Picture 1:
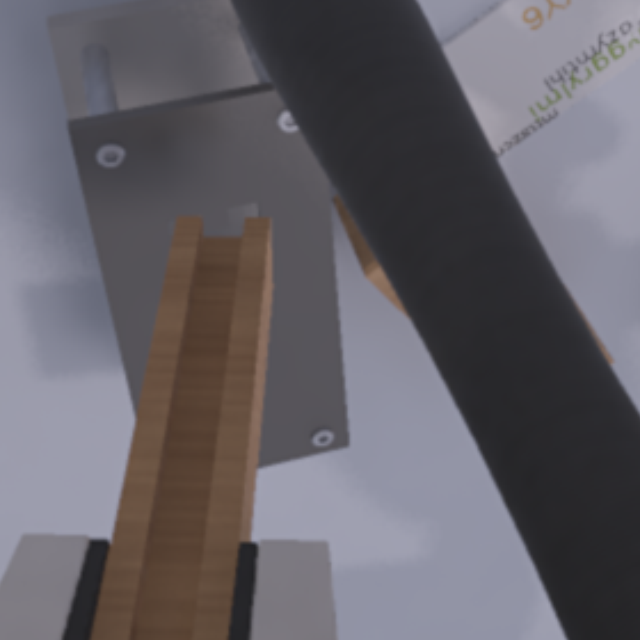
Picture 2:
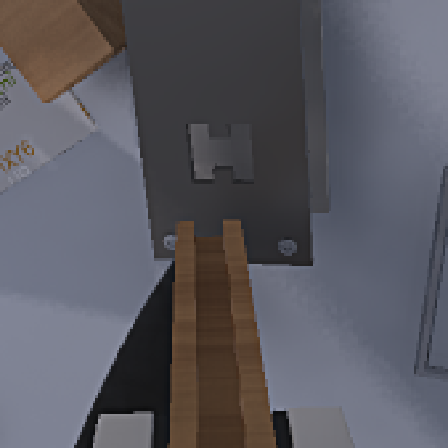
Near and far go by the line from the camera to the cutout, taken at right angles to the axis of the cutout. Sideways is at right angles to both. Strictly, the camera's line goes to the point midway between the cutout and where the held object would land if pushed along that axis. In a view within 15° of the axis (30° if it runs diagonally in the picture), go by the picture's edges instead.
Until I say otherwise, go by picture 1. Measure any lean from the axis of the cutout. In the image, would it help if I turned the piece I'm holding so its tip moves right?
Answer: No
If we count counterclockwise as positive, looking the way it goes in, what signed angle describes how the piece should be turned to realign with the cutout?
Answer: 4°
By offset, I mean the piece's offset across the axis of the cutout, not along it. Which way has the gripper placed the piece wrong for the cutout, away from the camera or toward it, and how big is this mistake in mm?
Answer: Toward the camera, 14.4 mm.
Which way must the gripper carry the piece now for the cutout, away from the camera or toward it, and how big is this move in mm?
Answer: Away from the camera, 14.4 mm.
